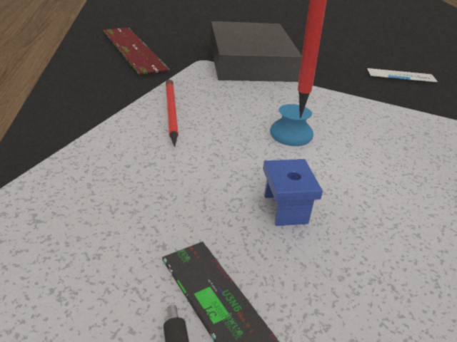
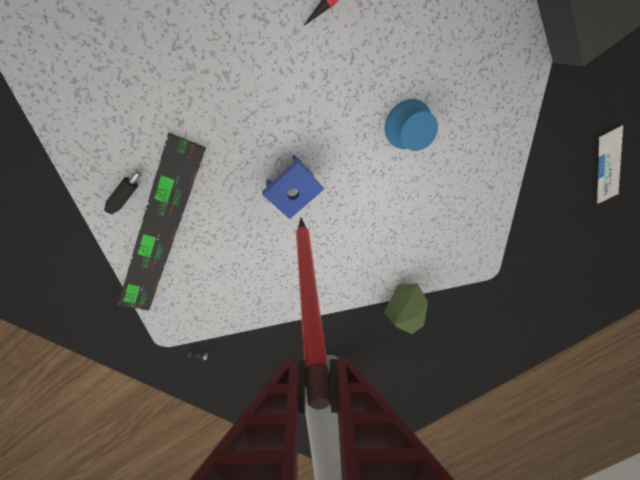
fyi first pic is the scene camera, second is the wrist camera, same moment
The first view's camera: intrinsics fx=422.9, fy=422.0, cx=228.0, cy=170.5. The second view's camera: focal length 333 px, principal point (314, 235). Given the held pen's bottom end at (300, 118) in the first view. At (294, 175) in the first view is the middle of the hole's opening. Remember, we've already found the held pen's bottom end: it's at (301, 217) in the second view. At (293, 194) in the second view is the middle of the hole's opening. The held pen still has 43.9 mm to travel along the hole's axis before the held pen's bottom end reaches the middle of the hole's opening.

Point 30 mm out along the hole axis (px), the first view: (301, 138)
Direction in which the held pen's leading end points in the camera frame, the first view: [-0.02, 0.77, 0.64]
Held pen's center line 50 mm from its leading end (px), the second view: (305, 261)
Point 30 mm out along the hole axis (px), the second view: (298, 212)
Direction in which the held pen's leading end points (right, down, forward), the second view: [-0.08, -0.53, 0.85]
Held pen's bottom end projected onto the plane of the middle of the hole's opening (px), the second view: (293, 190)
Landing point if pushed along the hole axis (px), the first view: (289, 174)

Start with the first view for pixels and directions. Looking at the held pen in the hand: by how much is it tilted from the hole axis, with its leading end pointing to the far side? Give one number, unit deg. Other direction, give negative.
+5

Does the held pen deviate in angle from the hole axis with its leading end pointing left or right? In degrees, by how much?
Right, 2°

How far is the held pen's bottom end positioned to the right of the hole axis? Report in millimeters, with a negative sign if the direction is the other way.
-3.1

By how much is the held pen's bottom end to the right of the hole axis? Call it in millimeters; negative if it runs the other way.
-3.1

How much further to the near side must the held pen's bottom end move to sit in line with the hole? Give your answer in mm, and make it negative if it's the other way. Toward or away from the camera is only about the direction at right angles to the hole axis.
+1.1
